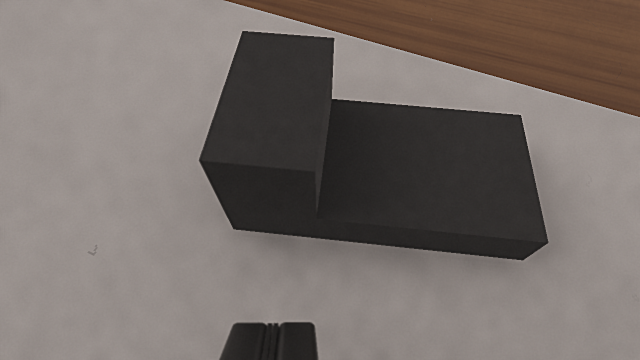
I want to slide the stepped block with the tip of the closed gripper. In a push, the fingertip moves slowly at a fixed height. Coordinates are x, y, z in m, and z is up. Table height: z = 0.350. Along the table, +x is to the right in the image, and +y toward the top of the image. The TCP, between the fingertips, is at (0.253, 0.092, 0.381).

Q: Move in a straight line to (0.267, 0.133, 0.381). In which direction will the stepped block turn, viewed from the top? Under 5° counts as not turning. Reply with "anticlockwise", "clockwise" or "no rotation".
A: no rotation

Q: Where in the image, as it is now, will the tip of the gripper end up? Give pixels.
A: (332, 182)

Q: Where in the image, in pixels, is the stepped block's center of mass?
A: (349, 156)

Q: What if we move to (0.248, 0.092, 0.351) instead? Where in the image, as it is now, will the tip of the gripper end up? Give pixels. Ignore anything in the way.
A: (266, 353)

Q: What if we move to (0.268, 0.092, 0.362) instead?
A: (338, 349)
